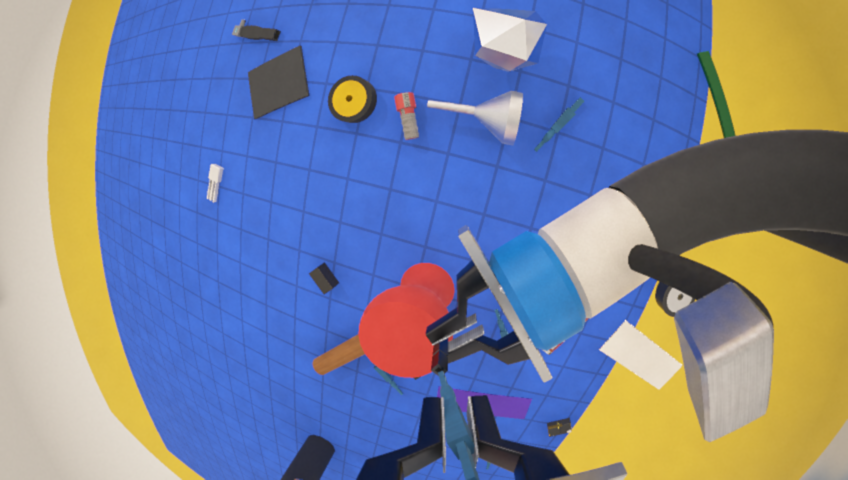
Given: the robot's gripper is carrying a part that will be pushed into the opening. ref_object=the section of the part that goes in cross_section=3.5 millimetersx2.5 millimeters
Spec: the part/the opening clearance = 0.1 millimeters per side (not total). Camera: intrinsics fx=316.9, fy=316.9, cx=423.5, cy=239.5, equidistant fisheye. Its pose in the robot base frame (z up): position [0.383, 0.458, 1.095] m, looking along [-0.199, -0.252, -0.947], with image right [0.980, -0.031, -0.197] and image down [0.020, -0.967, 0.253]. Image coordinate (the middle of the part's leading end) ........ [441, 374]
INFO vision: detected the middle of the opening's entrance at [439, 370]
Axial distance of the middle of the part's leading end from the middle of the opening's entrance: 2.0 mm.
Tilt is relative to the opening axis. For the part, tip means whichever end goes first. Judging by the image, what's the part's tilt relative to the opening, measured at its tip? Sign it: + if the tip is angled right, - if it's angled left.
-9.0°

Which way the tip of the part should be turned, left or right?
It should be turned to the right.

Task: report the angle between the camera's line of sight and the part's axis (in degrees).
29.7°

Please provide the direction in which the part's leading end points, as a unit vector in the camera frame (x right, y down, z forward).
[-0.08, -0.08, 0.99]

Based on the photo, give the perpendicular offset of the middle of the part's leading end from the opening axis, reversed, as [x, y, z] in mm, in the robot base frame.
[-1.3, 0.8, 0.1]

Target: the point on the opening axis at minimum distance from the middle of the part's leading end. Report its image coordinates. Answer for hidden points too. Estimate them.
[439, 372]

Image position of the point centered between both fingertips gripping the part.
[455, 405]

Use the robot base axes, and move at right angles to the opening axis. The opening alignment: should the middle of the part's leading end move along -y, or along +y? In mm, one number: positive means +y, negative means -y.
0.8

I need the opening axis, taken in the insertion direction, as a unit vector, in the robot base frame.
[-0.12, -0.11, -0.99]

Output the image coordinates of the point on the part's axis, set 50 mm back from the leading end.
[460, 438]

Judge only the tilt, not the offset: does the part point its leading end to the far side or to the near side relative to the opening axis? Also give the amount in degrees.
far side, 4.5°

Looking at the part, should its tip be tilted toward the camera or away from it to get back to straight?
toward

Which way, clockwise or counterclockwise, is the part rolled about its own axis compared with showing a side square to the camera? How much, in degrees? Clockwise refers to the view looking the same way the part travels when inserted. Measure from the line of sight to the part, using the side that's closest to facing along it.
Can't tell exactly from this view: probably between 13.0° clockwise and 27.0° counterclockwise. A closer look or another angle would help.

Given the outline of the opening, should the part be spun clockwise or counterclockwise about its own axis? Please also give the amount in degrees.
Can't tell exactly from this view: somewhere between 2.0° counterclockwise and 42.0° counterclockwise. A closer look or another angle would help.

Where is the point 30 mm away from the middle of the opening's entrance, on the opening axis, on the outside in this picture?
[436, 408]

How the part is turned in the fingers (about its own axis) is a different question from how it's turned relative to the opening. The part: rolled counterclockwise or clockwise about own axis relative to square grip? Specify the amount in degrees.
Hard to tell from this view: probably between 4.0° clockwise and 36.0° counterclockwise. I'd look again from closer, or from another side.

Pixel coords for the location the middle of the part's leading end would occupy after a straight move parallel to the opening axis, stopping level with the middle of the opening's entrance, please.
[441, 372]
